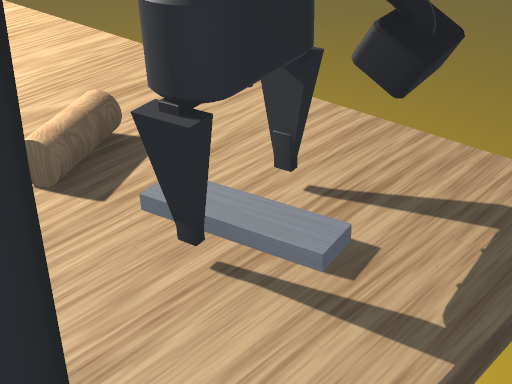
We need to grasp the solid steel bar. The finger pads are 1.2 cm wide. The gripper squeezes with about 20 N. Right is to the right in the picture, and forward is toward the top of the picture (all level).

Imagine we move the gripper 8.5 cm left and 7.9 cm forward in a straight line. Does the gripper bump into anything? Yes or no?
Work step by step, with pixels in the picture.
Path of the gripper's tip: [242, 200] to [128, 148]
Height above the table: 1.4 cm to 1.4 cm
Nothing is in the way.
Answer: No
